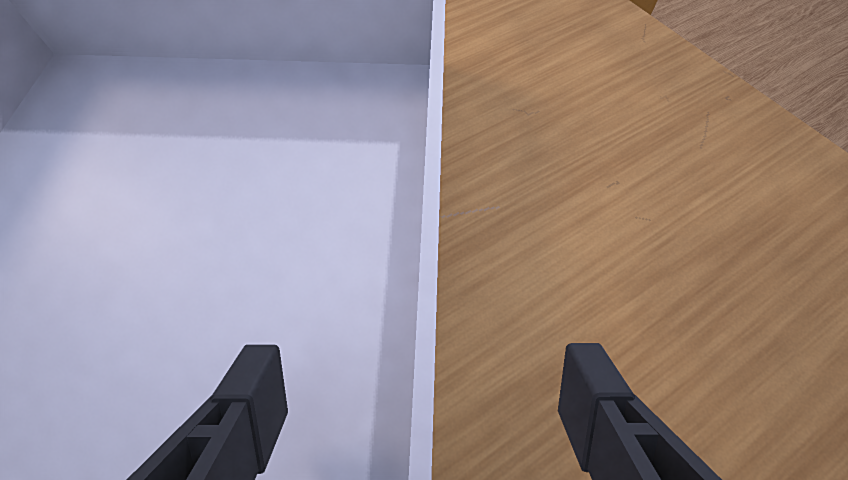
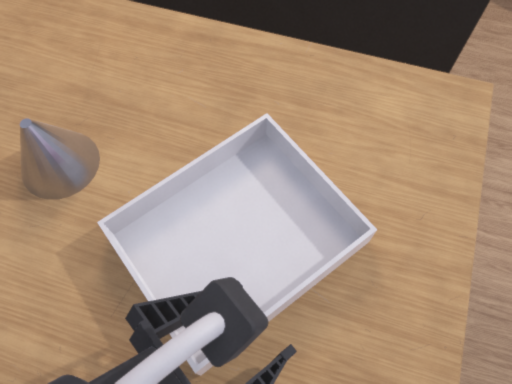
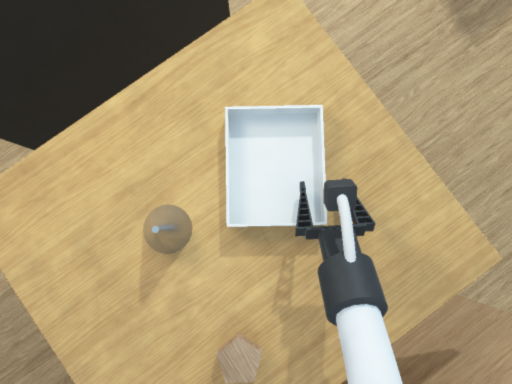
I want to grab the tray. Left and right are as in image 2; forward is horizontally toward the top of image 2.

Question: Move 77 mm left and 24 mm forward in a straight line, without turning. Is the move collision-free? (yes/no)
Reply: no
